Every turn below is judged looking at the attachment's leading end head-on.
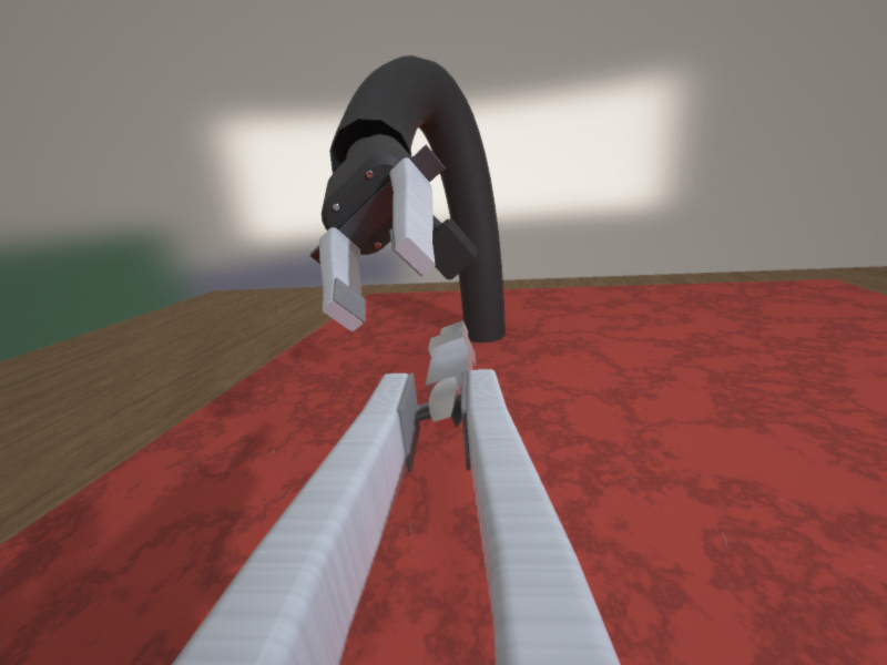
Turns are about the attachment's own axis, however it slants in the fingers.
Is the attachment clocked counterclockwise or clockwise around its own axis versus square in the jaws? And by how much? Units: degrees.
clockwise, 18°
